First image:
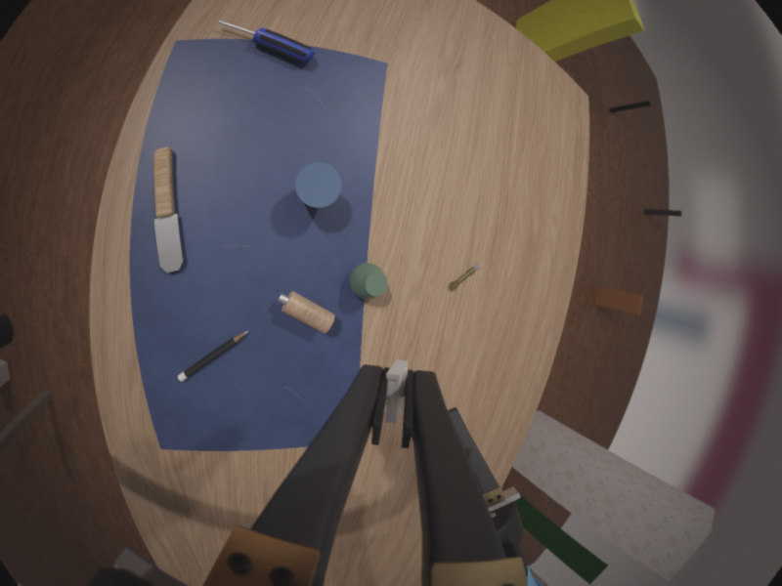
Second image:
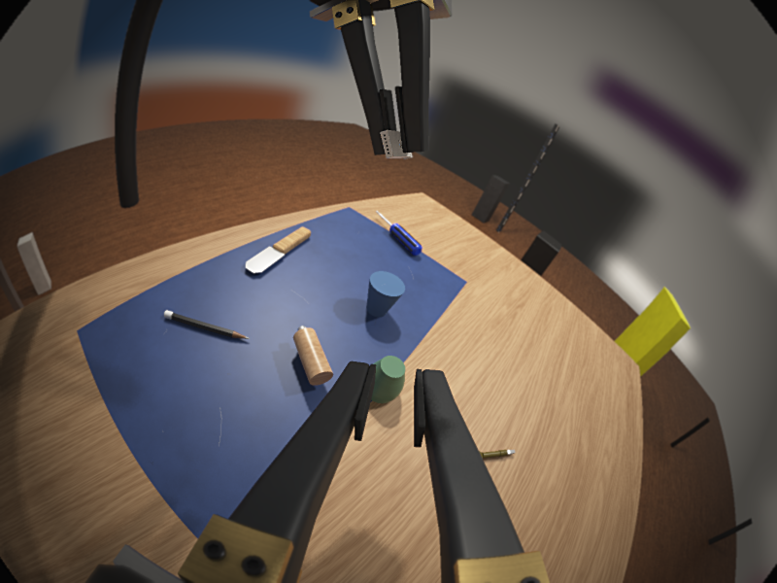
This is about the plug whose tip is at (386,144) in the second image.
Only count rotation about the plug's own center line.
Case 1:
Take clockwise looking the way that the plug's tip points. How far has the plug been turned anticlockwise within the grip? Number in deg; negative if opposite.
-10
